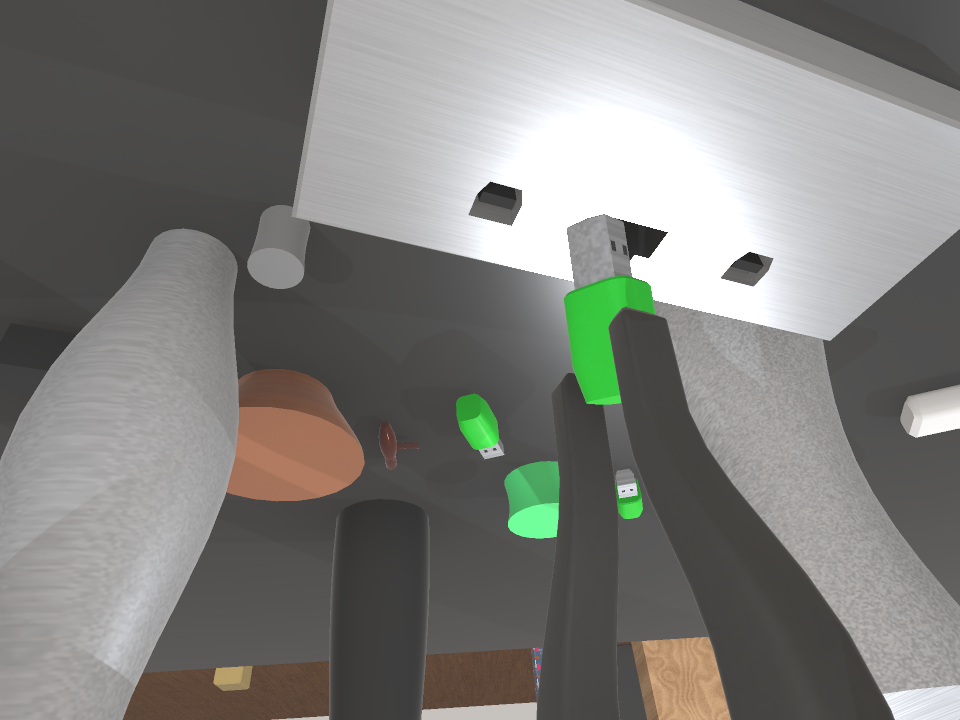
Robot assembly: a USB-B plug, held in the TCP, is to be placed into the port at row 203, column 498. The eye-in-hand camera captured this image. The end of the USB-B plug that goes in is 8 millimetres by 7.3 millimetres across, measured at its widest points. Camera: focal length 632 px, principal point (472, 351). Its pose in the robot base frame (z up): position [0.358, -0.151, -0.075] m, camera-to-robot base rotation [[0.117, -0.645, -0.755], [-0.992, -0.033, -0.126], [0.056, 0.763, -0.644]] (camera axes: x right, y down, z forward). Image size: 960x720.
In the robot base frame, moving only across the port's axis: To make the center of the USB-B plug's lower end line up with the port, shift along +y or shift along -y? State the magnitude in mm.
+y, 17.0 mm
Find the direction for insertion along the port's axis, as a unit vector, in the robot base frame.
[0.00, 0.00, -1.00]
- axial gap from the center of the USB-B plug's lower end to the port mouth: 4.9 mm
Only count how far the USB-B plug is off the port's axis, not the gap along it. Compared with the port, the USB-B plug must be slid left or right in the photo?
Left
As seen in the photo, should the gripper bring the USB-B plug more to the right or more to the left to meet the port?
It should bring it more to the left.
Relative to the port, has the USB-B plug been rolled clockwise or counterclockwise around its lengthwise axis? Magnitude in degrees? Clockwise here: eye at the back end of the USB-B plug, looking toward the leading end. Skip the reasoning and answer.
clockwise, 23 degrees
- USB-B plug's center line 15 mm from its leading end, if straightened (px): (613, 284)
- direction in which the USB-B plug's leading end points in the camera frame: [-0.09, -0.97, 0.23]
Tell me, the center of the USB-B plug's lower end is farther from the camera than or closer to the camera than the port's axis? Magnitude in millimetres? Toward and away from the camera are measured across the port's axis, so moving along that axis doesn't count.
farther, 5.8 mm
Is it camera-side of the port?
No.
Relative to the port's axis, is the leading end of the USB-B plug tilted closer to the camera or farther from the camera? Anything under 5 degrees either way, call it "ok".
closer
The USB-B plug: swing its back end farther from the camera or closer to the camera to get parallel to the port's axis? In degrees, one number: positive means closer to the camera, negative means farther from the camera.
27
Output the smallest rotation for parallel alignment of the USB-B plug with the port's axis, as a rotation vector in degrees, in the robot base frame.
[-6, 26, 0]
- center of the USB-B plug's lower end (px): (596, 224)
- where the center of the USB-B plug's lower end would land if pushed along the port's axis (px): (591, 207)
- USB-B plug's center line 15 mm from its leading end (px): (608, 306)
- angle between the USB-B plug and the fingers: 24 degrees
